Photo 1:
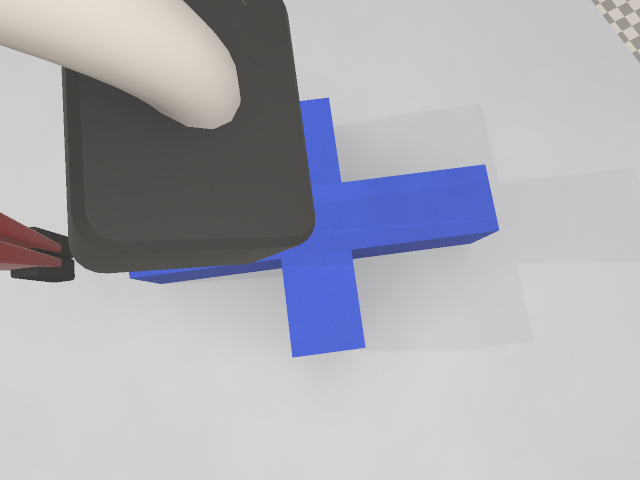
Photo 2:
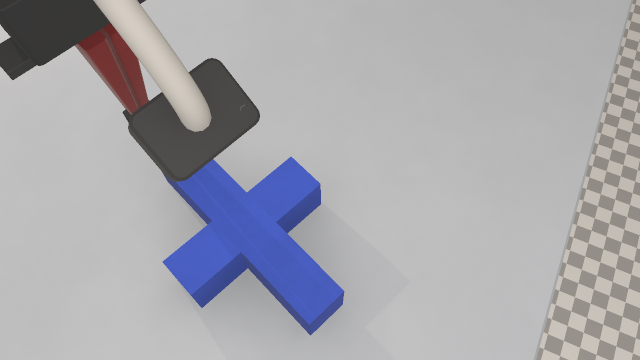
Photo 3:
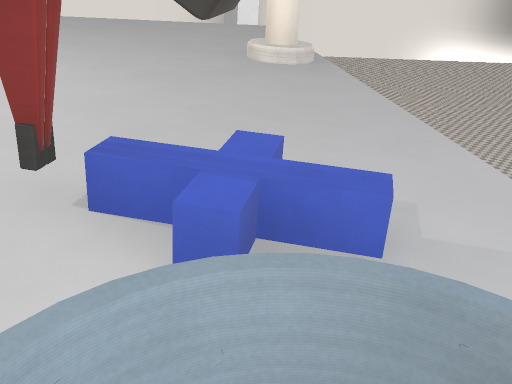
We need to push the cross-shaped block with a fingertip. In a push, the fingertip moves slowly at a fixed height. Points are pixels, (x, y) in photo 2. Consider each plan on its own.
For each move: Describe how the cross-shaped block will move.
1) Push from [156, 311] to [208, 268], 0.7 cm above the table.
It slides along with almost no turn.
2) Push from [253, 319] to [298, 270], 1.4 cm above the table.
It slides, and turns counterclockwise by about 20° (seen from above).
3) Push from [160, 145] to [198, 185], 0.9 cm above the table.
It slides along with almost no turn.
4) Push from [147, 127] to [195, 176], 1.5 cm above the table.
It slides along with almost no turn.
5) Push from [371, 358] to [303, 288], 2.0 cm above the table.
It slides along with almost no turn.
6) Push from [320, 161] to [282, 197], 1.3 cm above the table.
It slides along with almost no turn.
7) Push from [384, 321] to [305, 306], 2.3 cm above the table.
It slides, and turns clockwise by about 5° (seen from above).
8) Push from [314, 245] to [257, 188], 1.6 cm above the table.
It slides, and turns counterclockwise by about 25° (seen from above).
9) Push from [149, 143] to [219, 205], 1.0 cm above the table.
It slides along with almost no turn.
